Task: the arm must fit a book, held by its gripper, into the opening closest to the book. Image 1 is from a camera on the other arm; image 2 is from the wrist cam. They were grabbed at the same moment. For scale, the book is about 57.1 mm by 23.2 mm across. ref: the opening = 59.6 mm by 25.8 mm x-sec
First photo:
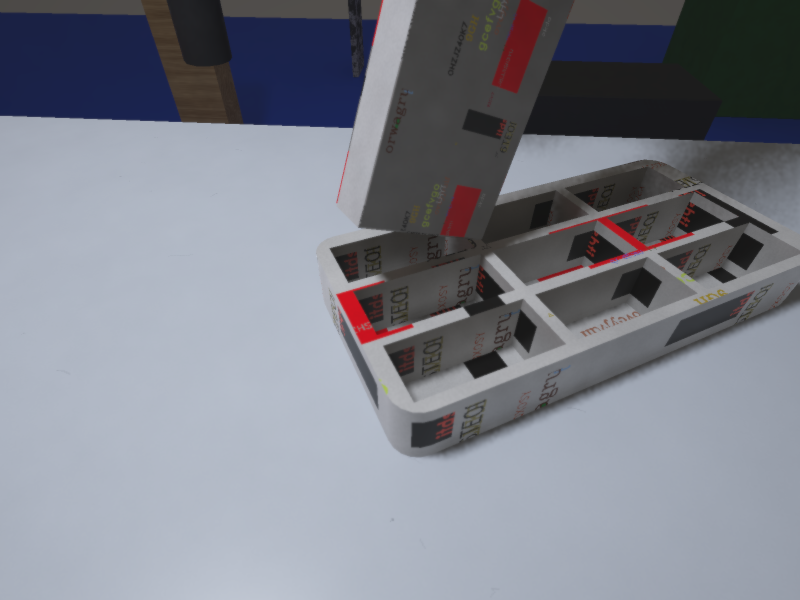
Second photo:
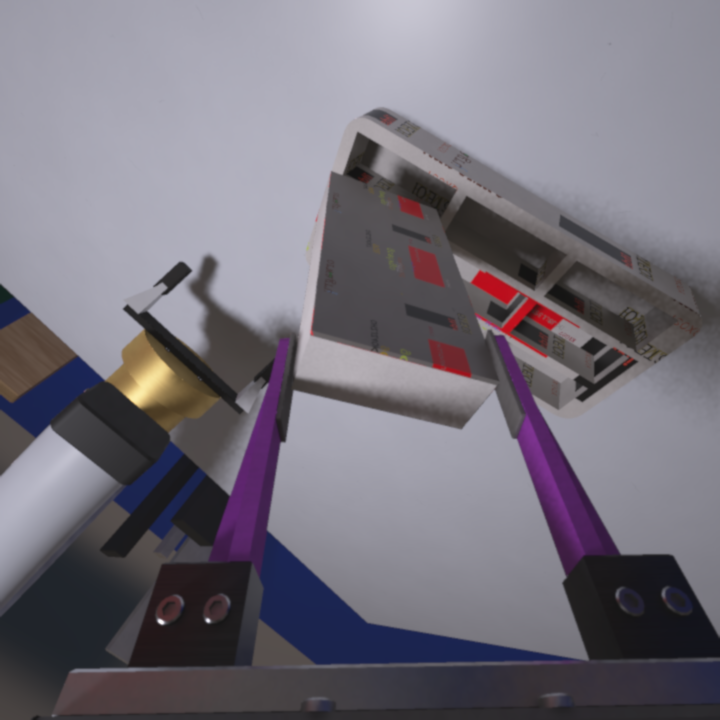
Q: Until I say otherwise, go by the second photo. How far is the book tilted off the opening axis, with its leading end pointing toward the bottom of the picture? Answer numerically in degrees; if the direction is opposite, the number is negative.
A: 0
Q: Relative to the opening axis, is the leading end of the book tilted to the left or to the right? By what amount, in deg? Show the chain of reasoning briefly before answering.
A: Leading end at (376, 211)
50 mm back along its center line: (381, 257)
If it were straight, that would be at (336, 252)
The difference has a component of 42.5 px to the right
At about 2.16 px/mm, that's 42.5 / 2.16 = 19.7 mm
Its tail end leans asin(19.7 / 50) = 23° that way, so its leading end points to the left
Final answer: Left, 23 deg
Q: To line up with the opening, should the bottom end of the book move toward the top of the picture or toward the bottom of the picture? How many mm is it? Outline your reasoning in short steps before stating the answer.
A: Leading end at (376, 211), opening at (396, 183)
Gap along the axis ≈ 18.8 mm
Pushed straight in, it lands at (388, 199)
Its miss has a component of 16.9 px toward the bottom of the picture
Scale that way ≈ 1.87 px/mm
Offset = 16.9 / 1.87 = 9.0 mm
Final answer: Up, 9.0 mm
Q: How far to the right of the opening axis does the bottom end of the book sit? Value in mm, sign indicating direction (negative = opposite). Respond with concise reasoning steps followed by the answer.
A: Leading end at (376, 211), opening at (396, 183)
Gap along the axis ≈ 18.8 mm
Pushed straight in, it lands at (388, 199)
Its miss has a component of 7.3 px to the left
Scale that way ≈ 1.76 px/mm
Offset = 7.3 / 1.76 = 4.1 mm
Final answer: -4.1
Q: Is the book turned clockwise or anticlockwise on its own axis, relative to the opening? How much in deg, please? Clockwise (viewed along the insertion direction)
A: Anticlockwise, 2 deg
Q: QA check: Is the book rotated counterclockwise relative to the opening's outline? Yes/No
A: Yes
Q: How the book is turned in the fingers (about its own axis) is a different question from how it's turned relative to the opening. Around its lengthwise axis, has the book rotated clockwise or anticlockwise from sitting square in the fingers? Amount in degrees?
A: Clockwise, 21 deg
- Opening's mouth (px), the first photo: (402, 247)
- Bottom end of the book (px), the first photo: (411, 223)
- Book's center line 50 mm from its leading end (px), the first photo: (451, 92)
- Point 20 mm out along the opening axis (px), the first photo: (402, 208)
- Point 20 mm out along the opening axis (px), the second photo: (384, 195)
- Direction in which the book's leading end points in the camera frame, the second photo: [-0.01, -0.67, 0.75]
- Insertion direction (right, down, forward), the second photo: [0.38, -0.61, 0.69]
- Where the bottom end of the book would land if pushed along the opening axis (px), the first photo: (410, 260)
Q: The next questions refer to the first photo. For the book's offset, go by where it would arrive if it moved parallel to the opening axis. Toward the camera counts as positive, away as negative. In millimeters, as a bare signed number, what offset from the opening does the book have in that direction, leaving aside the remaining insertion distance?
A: 9.2
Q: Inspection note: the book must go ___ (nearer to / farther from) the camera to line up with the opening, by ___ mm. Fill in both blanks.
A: Farther from, 9.2 mm
